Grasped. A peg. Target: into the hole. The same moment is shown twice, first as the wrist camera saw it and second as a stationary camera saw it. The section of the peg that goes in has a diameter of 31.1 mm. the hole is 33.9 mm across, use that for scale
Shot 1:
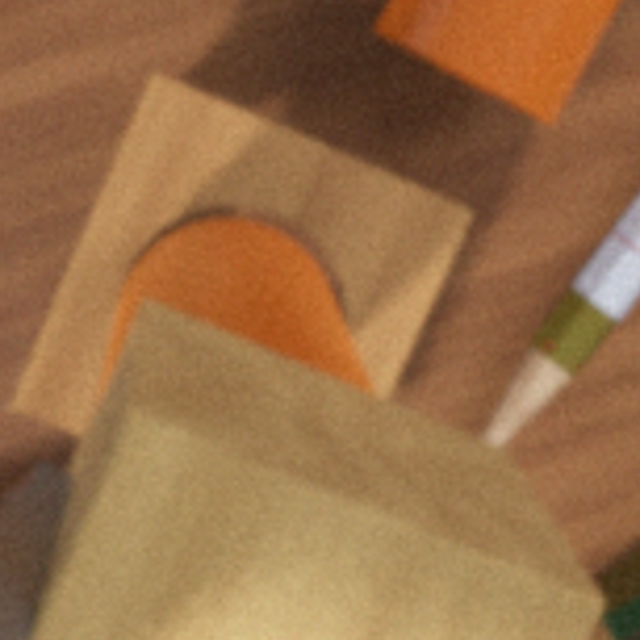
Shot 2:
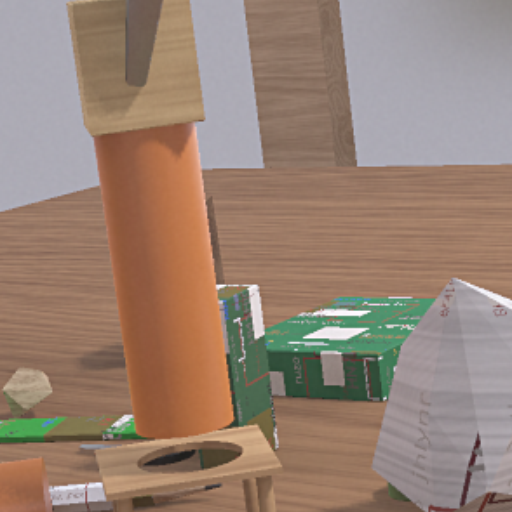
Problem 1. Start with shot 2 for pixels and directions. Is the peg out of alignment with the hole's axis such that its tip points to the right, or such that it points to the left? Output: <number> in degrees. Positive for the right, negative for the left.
0
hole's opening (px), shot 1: (232, 318)
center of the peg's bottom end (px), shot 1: (226, 327)
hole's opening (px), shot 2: (190, 456)
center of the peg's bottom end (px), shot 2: (184, 424)
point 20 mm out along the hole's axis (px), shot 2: (181, 396)
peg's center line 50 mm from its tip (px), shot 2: (163, 269)
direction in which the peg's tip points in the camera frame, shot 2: [0.13, 0.96, 0.23]
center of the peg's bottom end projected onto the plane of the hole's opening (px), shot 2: (189, 458)
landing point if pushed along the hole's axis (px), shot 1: (225, 312)
